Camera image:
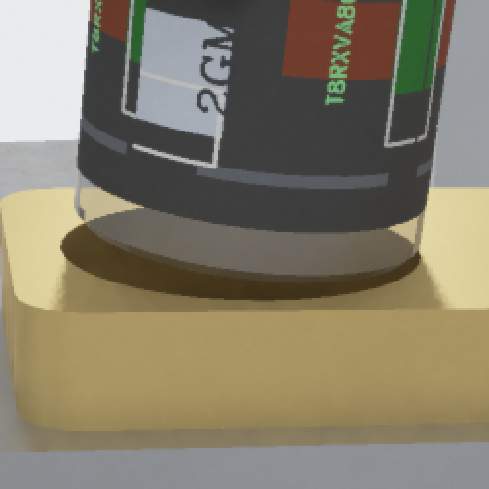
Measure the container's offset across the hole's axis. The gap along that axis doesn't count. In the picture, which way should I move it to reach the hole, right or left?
left

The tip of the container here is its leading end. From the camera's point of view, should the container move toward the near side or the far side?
Toward the near side.

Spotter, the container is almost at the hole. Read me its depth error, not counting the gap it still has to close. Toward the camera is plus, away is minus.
-2.4 mm

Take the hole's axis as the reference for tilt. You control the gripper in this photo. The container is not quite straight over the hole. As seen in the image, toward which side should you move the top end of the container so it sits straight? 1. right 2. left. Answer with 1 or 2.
2

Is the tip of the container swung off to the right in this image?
No.
